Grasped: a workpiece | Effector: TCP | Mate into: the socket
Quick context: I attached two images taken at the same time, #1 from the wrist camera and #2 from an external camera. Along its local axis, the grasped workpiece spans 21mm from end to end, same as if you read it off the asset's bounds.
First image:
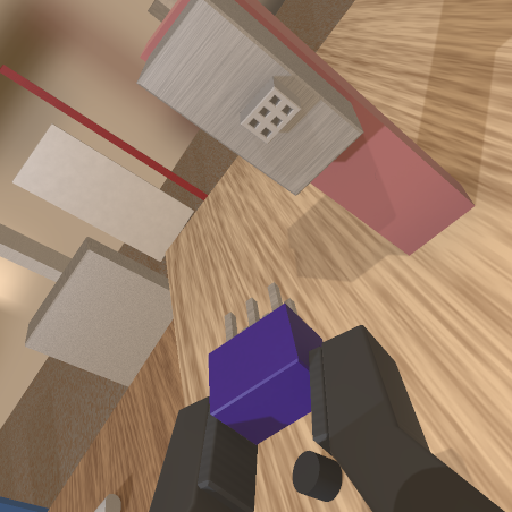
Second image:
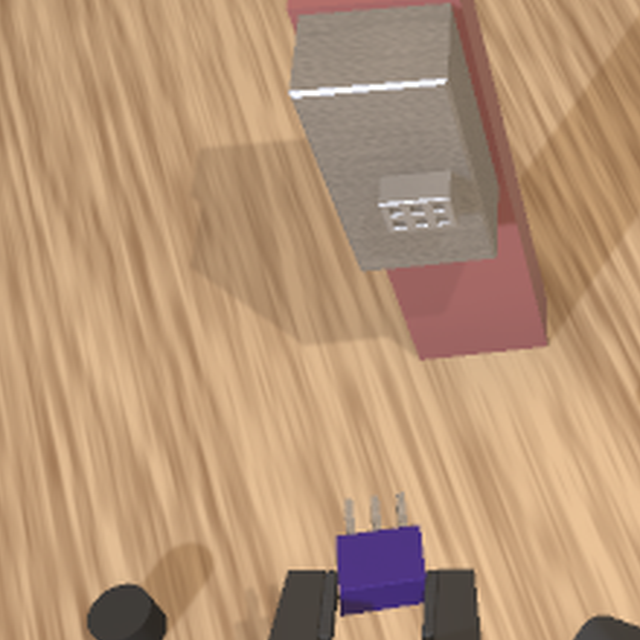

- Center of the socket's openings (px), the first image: [270, 117]
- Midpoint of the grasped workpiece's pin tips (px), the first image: [259, 309]
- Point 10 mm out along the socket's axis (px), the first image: [272, 131]
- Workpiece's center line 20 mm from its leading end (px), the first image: [274, 397]
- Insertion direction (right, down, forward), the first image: [-0.07, -0.59, 0.80]
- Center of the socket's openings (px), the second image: [419, 216]
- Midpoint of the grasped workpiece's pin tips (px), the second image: [374, 503]
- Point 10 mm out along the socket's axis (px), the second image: [417, 249]
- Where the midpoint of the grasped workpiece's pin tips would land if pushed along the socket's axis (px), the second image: [393, 210]
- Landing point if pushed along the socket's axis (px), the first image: [252, 122]
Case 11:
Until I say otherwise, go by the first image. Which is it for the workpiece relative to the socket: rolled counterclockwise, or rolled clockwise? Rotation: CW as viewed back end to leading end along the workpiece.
Clockwise
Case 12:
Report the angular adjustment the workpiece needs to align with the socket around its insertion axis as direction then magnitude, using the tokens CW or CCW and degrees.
CCW 13
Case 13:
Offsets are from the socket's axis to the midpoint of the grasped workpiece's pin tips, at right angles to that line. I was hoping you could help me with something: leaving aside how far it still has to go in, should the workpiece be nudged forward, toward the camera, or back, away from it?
forward
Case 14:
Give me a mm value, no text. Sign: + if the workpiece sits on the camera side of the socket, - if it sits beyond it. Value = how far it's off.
-1.5
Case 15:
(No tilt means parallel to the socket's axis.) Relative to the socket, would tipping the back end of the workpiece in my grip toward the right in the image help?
No
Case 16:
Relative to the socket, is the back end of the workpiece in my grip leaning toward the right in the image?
Yes
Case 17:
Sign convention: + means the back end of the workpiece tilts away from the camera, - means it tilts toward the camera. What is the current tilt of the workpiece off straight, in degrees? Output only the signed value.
-6
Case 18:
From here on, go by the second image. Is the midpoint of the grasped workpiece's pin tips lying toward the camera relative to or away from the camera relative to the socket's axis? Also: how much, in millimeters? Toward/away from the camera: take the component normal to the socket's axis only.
Toward, 2.0 mm
